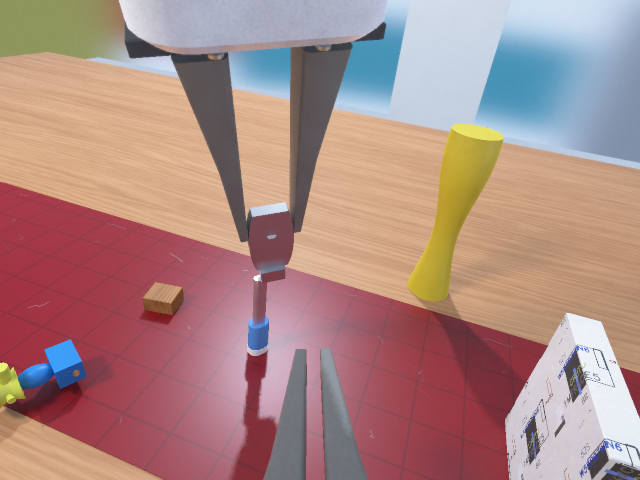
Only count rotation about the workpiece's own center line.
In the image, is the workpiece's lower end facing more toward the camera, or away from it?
Away
